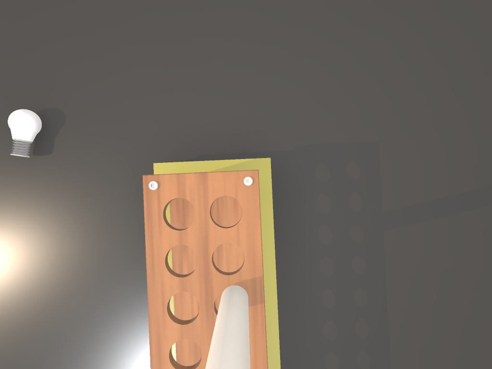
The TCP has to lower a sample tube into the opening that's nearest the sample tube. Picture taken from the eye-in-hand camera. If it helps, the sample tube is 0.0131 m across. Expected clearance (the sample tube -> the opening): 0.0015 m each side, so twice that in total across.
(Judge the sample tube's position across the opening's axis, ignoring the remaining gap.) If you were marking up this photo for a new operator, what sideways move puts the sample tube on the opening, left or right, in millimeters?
Left, 1.7 mm
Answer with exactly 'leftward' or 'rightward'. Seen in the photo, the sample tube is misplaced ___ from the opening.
rightward
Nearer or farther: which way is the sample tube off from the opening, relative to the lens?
Nearer
